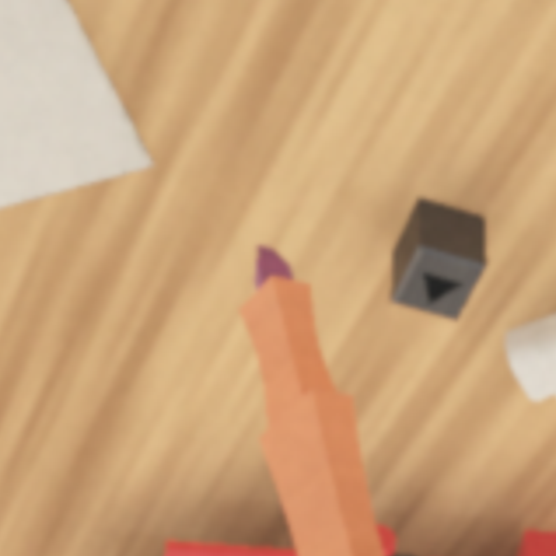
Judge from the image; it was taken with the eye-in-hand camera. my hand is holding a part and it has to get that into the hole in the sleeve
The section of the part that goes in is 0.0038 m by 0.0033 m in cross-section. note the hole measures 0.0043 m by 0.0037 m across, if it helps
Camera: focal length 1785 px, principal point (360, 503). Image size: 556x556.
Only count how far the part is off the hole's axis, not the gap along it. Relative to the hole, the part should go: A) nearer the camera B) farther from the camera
B

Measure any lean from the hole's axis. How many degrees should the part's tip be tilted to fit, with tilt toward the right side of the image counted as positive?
15°

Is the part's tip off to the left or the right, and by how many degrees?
The left, 15°

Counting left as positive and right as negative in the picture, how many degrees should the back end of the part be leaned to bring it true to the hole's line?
15°

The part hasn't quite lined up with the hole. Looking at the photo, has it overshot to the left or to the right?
It has overshot to the left.

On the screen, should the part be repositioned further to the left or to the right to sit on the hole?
It should be repositioned further to the right.

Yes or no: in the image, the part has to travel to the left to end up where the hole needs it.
No

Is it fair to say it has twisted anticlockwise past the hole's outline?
No

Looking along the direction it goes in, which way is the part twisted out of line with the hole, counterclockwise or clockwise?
It's twisted 15° clockwise out of line.

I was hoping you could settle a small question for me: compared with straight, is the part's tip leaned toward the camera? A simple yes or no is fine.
Yes

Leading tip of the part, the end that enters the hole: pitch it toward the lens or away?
Away

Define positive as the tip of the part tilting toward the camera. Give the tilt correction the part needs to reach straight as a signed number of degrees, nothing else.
-16
